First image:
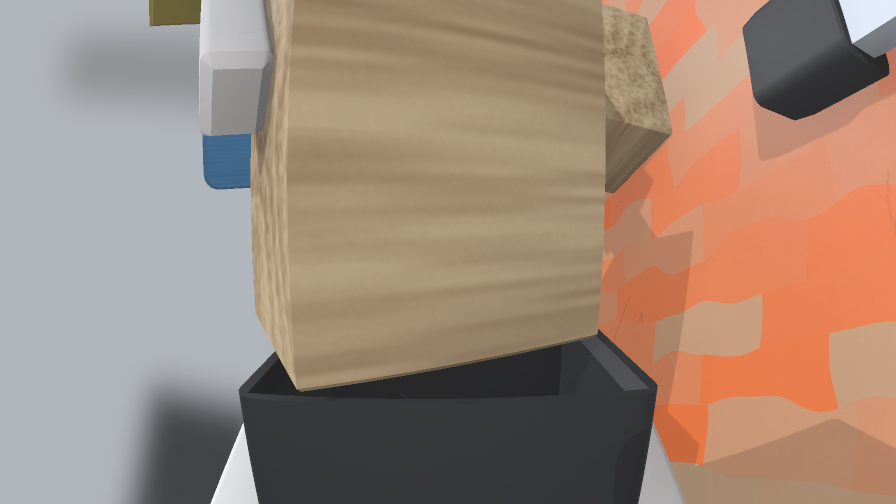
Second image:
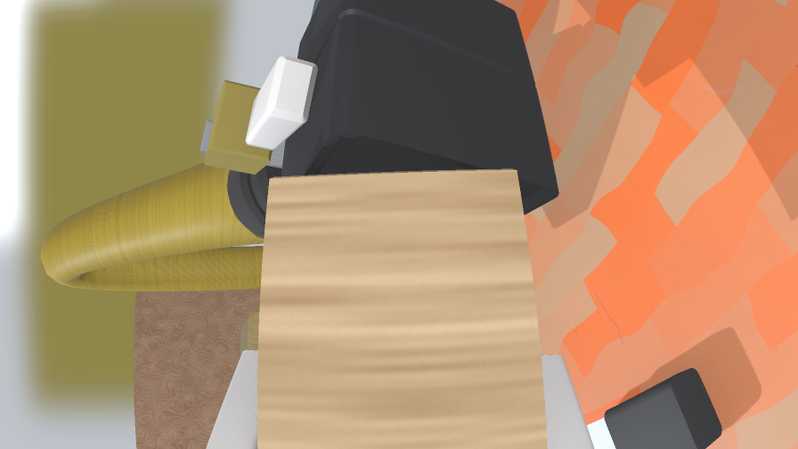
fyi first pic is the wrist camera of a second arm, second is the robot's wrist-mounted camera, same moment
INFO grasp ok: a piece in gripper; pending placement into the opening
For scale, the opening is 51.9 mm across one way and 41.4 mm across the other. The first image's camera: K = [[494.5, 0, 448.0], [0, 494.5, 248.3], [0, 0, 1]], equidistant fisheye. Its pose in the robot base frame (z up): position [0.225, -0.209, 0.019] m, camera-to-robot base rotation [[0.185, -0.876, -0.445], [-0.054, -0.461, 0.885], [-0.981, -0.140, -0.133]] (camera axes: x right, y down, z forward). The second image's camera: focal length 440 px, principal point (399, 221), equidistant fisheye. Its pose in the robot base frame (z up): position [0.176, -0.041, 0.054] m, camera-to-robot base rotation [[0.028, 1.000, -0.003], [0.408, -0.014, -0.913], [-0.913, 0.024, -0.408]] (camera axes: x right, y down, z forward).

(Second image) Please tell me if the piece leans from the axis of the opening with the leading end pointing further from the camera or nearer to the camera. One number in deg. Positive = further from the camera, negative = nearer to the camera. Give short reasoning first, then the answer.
If it were straight, the piece would be seen about 66° from end-on
It's seen about 66° from end-on
Its tail end leans 66 - 66 = 0°
Answer: 0
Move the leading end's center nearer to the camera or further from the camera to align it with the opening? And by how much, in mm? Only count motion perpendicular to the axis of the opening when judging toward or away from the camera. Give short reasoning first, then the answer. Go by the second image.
The second image: leading end at (394, 210), opening at (412, 208)
The first image: leading end at (413, 329), opening at (447, 345)
Let g be the gap along the axis, d the offset away from the second image's camera, and s the offset to the right in the second image
s ≈ -4.4 mm
In the second image it looks 0.4 mm out along the axis: 0.91 g + 0.41 d + 0.01 s = 0.4
In the first image it looks 2.8 mm out along the axis: 0.95 g - 0.27 d + 0.15 s = 2.8
Solving: g = 2.4 mm, d = -4.3 mm
Answer: 4.3 mm further
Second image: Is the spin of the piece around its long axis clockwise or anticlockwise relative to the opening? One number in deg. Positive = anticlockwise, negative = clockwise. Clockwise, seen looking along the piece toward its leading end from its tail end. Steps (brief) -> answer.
Across its leading end, its midline runs from (294, 214) to (494, 207)
Matched to the opening, that would run from (295, 192) to (476, 225)
So it's rolled about 28° anticlockwise
Answer: 28
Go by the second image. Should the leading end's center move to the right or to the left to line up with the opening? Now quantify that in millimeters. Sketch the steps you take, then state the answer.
Leading end at (394, 210), opening at (412, 208)
Gap along the axis ≈ 2.4 mm
Pushed straight in, it lands at (394, 201)
Its miss has a component of 18.0 px to the left
Scale that way ≈ 4.04 px/mm
Offset = 18.0 / 4.04 = 4.5 mm
Answer: 4.5 mm right
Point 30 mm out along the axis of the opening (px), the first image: (446, 171)
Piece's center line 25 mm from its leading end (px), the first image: (413, 187)
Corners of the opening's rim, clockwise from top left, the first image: (327, 314), (563, 312), (631, 384), (265, 388)
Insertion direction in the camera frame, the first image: [0.01, 0.99, 0.12]
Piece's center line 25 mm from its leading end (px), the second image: (398, 313)
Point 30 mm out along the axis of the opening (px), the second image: (416, 327)
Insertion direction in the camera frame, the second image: [-0.02, -0.92, 0.39]
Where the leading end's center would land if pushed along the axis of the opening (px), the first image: (413, 342)
